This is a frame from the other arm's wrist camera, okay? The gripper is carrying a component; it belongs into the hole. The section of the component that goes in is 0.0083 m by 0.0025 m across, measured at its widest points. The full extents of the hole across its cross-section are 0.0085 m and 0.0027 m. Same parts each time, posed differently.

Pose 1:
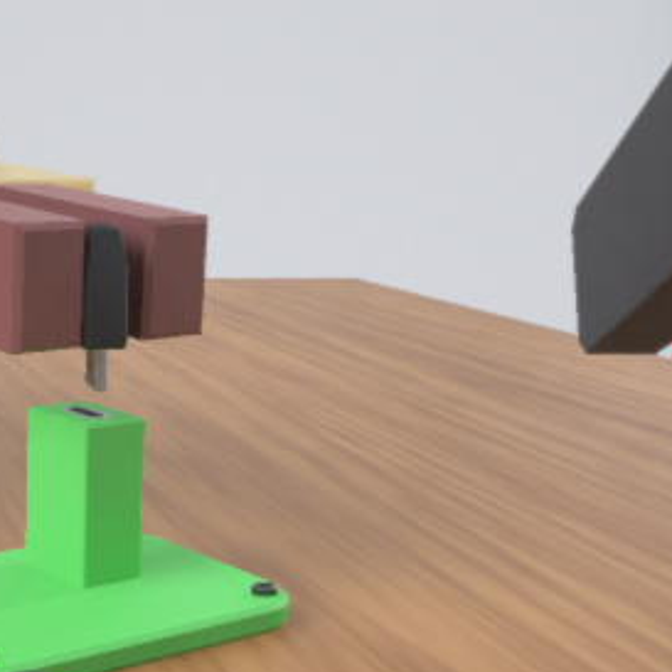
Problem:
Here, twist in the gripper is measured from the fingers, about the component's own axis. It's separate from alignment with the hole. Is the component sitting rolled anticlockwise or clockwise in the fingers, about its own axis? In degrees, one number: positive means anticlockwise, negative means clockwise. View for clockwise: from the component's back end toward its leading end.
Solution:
-25
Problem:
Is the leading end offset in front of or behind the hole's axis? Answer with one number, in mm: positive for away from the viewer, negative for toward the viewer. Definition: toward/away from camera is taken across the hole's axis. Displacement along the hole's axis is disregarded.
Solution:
-5
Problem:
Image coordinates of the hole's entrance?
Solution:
(85, 412)
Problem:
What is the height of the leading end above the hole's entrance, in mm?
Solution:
5 mm

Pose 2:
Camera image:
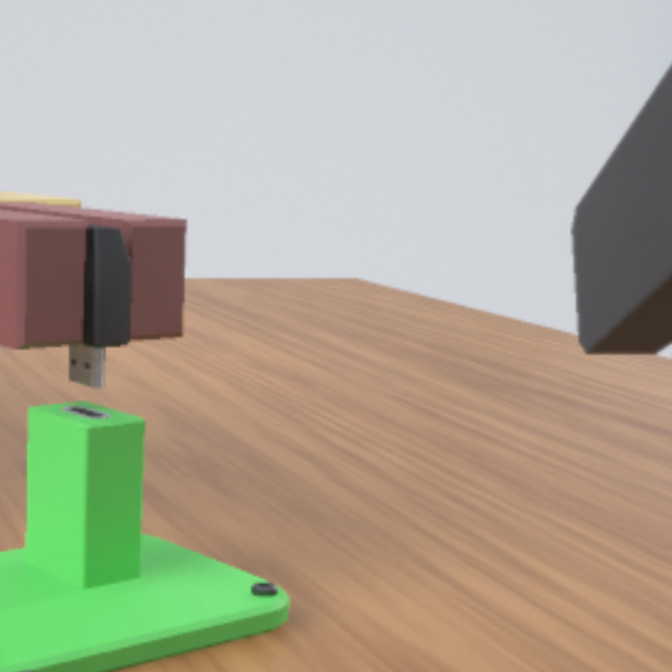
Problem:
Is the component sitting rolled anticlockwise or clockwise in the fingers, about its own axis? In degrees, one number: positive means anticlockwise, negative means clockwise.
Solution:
0
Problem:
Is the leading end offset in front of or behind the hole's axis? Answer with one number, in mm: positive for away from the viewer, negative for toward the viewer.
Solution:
0
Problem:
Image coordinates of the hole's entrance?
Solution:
(85, 412)
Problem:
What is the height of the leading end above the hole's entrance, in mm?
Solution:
5 mm

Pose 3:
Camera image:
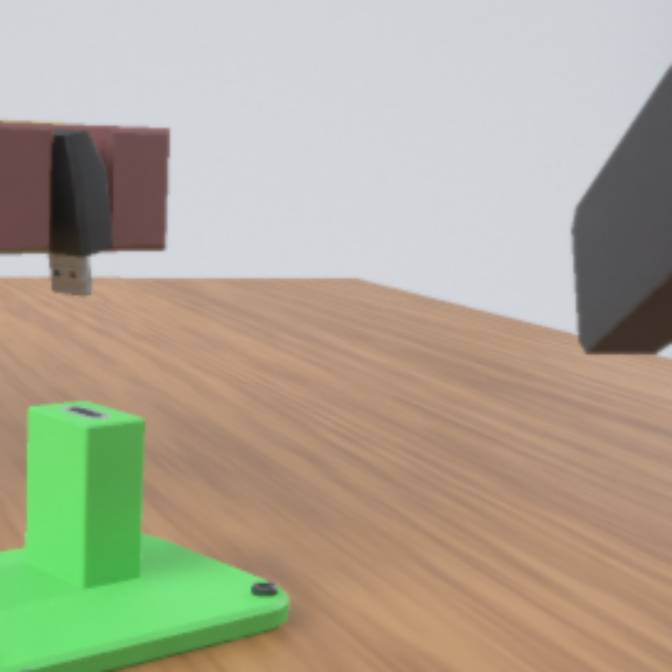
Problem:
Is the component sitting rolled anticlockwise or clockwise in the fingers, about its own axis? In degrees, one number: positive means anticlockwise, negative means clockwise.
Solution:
10
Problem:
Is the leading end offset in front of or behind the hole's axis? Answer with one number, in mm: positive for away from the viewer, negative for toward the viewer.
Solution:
-1
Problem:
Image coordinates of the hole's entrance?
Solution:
(85, 412)
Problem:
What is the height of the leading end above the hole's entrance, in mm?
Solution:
20 mm

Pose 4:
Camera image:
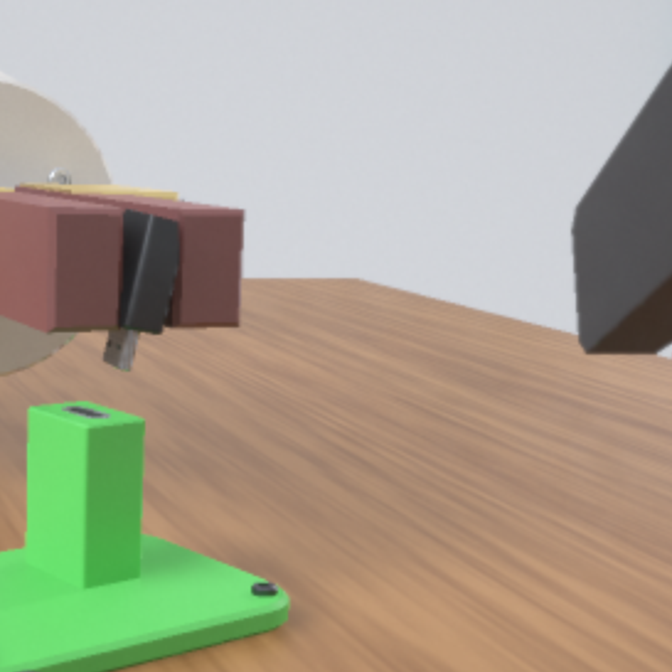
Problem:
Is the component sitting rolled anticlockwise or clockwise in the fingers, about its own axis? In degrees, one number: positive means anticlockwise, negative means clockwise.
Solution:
0
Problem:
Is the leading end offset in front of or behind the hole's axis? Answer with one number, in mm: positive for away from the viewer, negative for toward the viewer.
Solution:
3
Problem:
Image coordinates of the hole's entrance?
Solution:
(85, 412)
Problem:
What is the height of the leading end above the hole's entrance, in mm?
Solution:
7 mm

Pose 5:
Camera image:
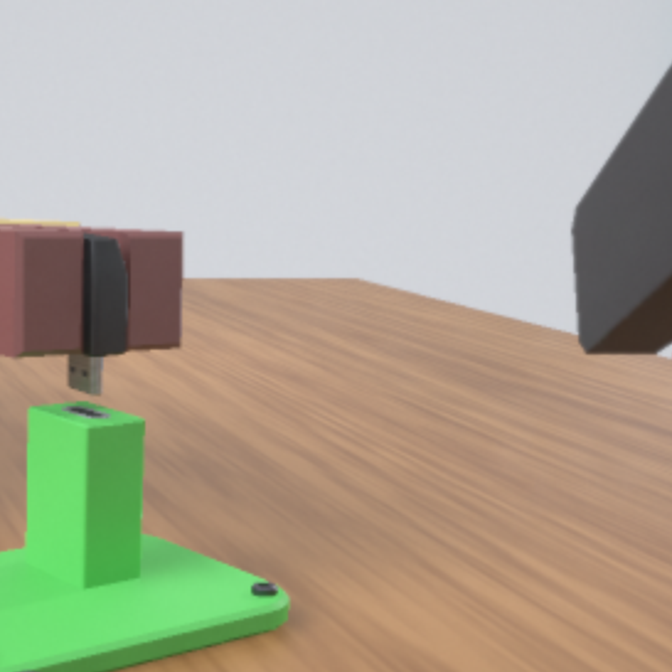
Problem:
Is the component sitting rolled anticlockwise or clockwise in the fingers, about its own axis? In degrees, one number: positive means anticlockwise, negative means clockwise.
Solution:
-1
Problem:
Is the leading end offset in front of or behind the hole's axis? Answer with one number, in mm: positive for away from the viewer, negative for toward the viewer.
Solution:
3
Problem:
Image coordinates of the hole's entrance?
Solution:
(85, 412)
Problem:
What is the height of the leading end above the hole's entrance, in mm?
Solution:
3 mm

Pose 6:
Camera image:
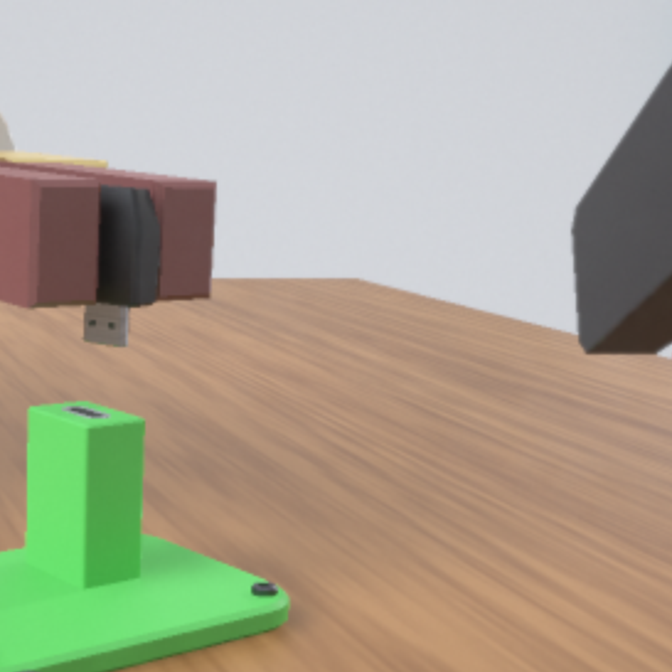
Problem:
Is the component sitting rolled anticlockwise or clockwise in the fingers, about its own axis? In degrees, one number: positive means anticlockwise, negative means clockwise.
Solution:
21
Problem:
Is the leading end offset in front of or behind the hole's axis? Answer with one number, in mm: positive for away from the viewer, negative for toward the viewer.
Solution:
2
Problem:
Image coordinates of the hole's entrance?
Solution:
(85, 412)
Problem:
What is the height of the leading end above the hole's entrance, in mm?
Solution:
11 mm

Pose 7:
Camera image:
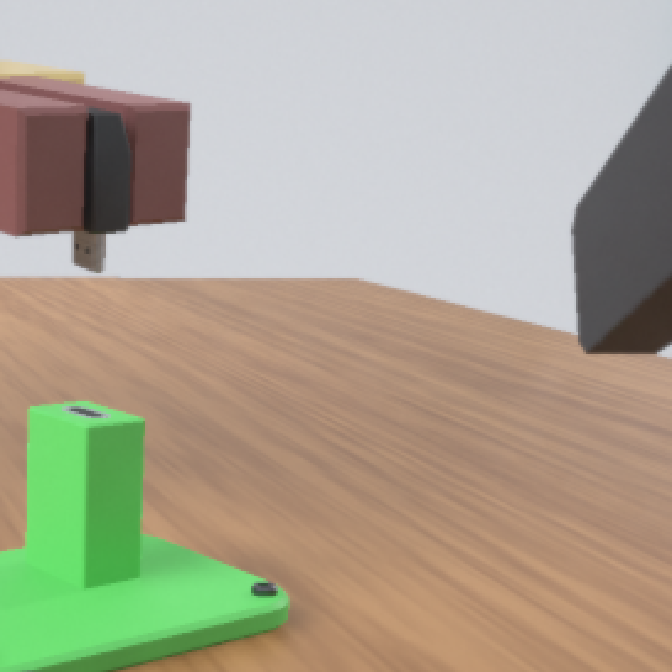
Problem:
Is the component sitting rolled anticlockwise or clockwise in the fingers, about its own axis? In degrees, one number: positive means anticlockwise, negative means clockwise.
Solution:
-5
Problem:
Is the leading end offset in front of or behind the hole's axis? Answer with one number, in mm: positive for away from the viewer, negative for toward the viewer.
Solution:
6
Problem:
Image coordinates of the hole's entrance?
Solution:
(85, 412)
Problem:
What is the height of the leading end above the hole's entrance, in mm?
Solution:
23 mm

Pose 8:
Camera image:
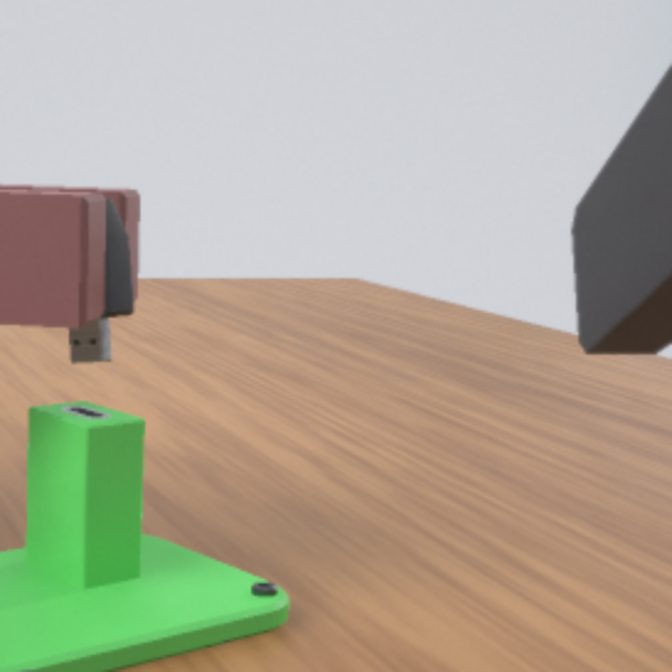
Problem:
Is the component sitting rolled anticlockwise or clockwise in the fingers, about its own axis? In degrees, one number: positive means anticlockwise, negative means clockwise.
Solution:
-29
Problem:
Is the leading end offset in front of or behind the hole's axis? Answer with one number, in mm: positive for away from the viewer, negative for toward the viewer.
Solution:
-2
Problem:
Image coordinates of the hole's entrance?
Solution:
(85, 412)
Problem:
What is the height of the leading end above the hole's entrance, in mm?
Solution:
9 mm
